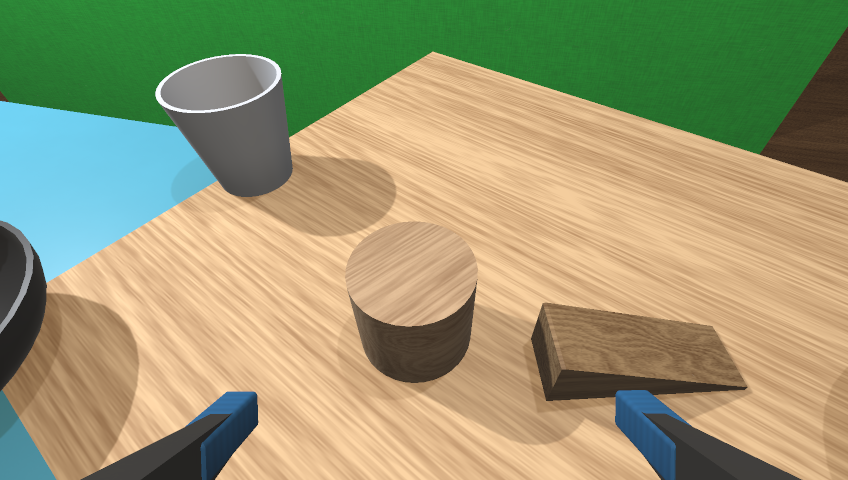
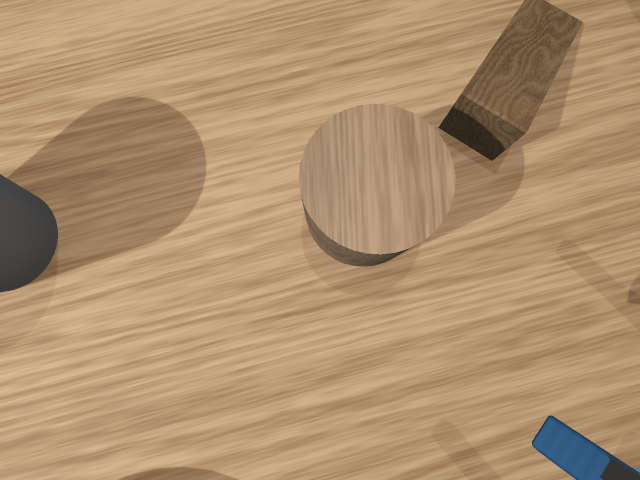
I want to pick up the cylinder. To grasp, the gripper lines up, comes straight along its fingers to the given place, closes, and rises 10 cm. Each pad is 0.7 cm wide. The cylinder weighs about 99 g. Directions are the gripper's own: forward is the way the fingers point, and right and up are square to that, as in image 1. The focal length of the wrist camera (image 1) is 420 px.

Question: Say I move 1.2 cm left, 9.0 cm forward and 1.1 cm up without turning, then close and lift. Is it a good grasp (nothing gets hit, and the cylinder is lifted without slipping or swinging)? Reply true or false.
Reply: true

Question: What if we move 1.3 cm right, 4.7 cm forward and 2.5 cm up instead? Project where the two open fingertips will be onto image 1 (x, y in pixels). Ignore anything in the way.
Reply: (340, 289) and (595, 287)

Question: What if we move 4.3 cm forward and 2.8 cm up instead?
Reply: (304, 283) and (564, 280)

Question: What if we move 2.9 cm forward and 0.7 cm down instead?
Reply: (292, 391) and (576, 390)

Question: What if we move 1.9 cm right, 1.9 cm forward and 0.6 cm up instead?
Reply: (340, 362) and (647, 360)

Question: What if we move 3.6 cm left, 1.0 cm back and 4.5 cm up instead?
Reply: (92, 248) and (485, 244)
